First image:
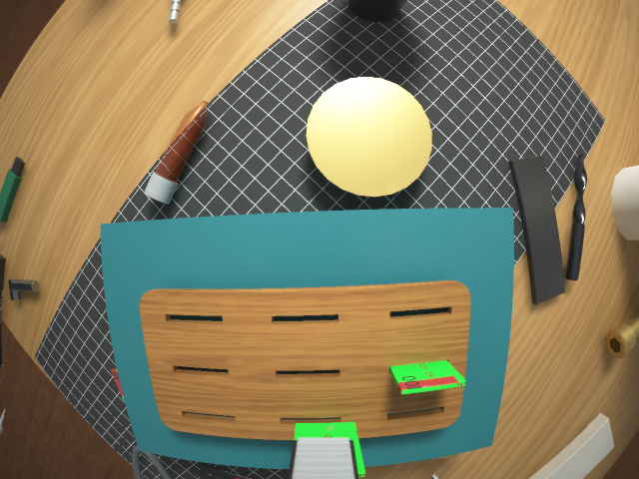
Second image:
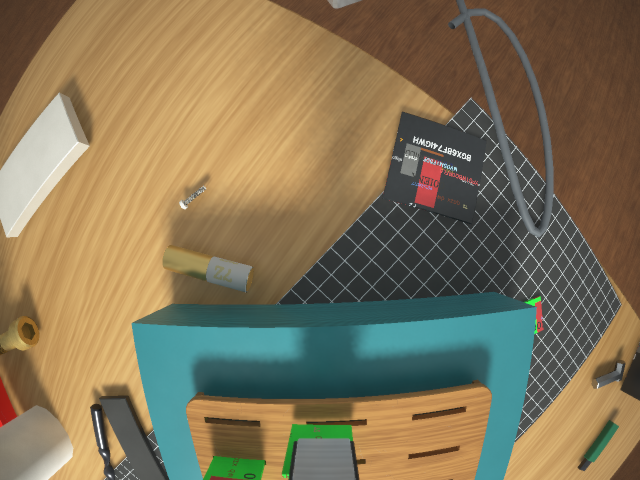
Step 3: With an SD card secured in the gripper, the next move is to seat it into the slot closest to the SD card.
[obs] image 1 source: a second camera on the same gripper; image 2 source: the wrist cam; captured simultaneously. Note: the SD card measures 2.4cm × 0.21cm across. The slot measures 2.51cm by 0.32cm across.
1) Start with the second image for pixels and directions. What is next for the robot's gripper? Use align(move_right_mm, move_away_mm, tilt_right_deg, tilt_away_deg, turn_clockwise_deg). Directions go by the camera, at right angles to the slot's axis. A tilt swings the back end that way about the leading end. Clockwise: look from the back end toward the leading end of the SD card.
align(6.1, 0.4, 1, 1, -2)
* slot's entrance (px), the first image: (310, 421)
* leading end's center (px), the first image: (325, 424)
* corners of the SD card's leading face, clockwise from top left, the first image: (295, 422), (354, 421), (354, 425), (295, 426)
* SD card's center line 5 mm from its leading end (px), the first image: (325, 431)
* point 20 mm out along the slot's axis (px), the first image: (308, 450)
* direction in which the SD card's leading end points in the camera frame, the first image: [-0.02, -0.04, 1.00]
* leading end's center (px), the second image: (321, 426)
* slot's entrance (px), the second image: (336, 423)
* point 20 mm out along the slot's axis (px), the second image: (338, 452)
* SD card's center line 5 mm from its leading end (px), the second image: (321, 433)
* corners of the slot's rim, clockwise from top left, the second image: (306, 421), (366, 419), (366, 425), (306, 427)
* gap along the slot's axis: 2.3 mm
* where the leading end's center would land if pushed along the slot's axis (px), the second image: (321, 423)
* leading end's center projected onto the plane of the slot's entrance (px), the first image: (325, 421)
